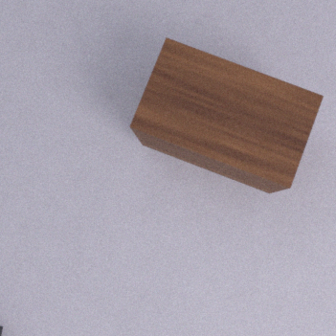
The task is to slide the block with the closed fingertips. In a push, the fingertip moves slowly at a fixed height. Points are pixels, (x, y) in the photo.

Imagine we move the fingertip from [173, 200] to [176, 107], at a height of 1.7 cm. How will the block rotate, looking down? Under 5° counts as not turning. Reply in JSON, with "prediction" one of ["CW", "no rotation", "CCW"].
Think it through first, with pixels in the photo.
In the photo, it goes mostly up.
The center of mass is at [222, 123].
The push's line passes left of the center of mass.
Pushing up, left of the center of mass, turns it clockwise.
Answer: {"prediction": "CW"}
